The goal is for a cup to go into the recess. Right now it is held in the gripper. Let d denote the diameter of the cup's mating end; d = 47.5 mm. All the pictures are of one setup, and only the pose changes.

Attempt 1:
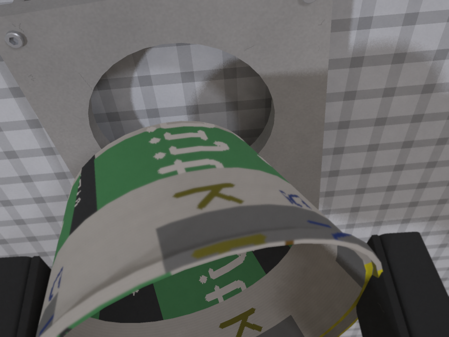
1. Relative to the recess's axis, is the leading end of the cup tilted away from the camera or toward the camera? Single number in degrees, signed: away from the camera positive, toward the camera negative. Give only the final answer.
2
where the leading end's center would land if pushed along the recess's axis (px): (169, 129)
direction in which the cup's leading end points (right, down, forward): [-0.32, -0.70, 0.64]

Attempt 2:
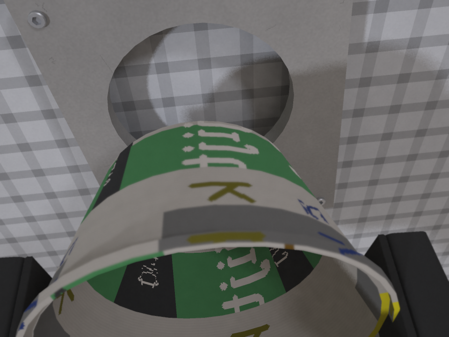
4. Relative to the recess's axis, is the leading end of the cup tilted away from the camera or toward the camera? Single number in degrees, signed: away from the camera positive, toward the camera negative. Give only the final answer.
2
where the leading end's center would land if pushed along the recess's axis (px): (195, 128)
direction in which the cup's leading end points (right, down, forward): [-0.11, -0.69, 0.71]

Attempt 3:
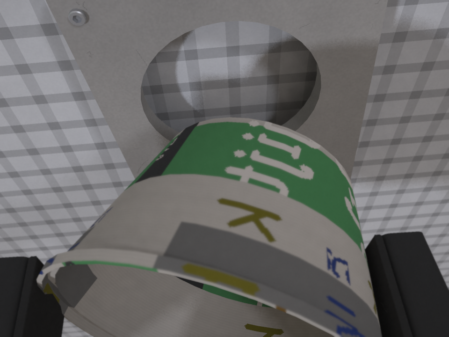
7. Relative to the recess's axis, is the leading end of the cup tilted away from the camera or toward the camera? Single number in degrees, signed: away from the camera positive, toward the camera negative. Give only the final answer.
3
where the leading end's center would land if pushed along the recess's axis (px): (243, 98)
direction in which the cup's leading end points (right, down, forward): [0.28, -0.76, 0.58]

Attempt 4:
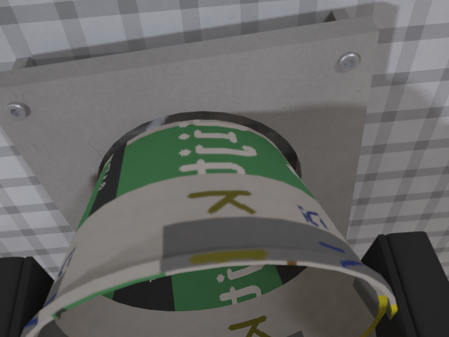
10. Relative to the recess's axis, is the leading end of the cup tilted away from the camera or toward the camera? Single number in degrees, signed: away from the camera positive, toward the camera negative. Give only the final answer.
-1
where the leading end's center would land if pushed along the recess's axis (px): (195, 183)
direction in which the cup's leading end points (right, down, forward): [-0.14, -0.74, 0.66]

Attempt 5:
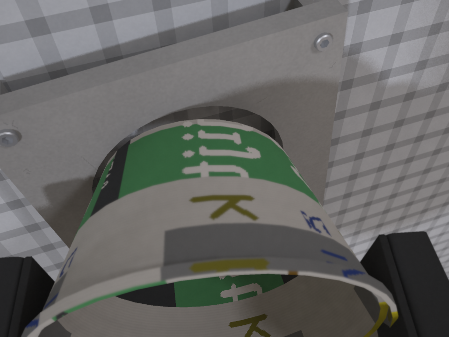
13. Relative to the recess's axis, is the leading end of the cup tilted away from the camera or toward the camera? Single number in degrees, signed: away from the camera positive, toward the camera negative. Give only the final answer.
2
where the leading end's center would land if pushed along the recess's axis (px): (192, 170)
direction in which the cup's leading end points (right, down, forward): [-0.11, -0.76, 0.64]

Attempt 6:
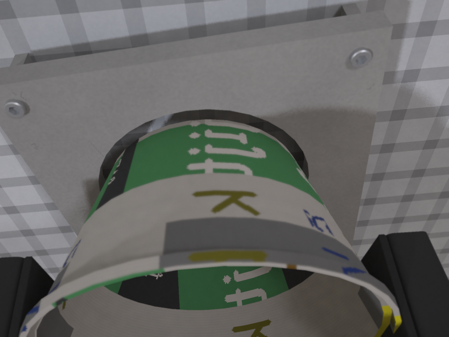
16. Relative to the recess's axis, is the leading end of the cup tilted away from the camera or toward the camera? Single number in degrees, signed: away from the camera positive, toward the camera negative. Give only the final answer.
0
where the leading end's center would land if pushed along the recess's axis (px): (205, 189)
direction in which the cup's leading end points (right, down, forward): [-0.07, -0.74, 0.67]

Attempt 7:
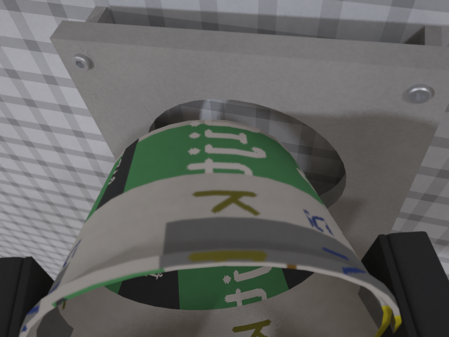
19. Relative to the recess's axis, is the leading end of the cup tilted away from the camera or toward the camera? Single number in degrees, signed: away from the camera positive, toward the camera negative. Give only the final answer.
12
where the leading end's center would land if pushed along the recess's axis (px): (214, 163)
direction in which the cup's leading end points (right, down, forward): [-0.07, -0.74, 0.67]

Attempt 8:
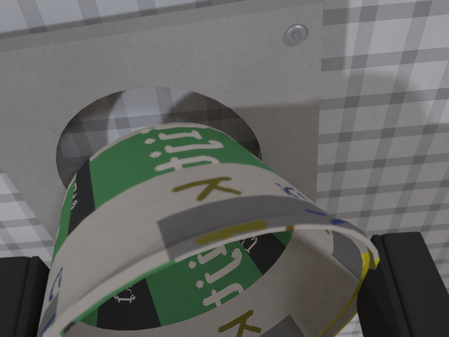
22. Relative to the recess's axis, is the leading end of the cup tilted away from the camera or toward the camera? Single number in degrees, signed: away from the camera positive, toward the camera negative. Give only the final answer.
2
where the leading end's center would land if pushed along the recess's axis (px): (163, 178)
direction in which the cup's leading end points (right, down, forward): [-0.37, -0.66, 0.66]
